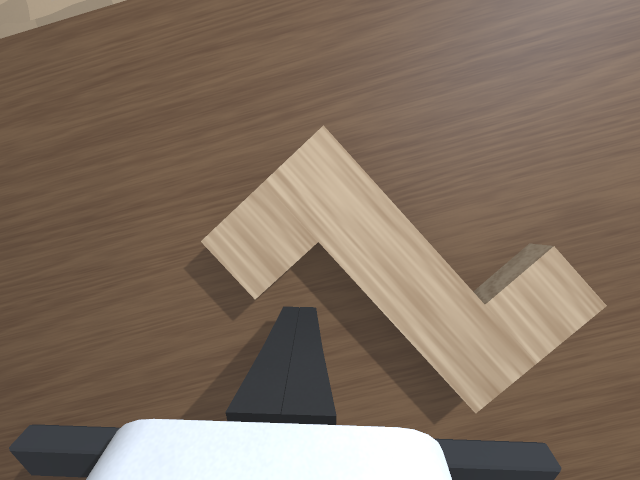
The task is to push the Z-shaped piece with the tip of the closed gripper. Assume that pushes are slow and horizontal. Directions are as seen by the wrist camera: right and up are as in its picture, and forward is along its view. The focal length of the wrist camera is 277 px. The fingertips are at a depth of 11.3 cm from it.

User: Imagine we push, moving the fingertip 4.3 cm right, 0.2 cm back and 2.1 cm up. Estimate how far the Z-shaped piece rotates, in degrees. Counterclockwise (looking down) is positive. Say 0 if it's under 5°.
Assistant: 0

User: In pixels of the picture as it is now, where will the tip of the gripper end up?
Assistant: (407, 267)

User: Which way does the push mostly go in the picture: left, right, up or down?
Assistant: right

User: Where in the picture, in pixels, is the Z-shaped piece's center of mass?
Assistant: (397, 270)

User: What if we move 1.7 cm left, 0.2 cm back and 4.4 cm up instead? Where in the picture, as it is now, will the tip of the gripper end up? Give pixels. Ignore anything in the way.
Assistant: (258, 209)

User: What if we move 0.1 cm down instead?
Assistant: (300, 320)
